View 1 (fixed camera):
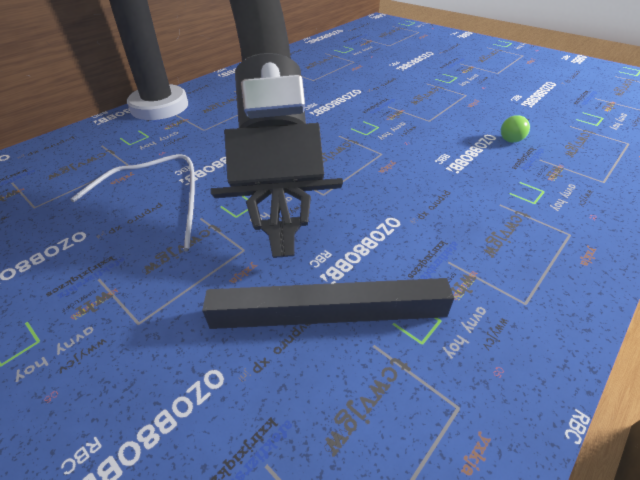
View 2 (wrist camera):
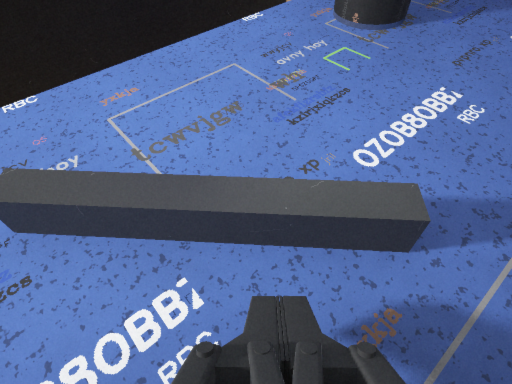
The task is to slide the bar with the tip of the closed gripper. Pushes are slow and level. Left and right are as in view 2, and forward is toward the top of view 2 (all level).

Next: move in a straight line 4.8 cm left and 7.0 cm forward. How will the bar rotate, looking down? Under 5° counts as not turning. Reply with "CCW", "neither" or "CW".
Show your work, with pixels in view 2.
The push goes from (278, 314) to (179, 176).
In view 2, it goes mostly up.
The center of mass is at (203, 209). Projected to the push's height, it's at (201, 201).
The push's line passes through the center of mass.
Pushing up, through the center of mass, slides it with almost no turn.
Answer: neither

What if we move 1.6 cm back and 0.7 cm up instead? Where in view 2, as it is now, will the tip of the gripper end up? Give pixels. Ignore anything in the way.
(282, 359)
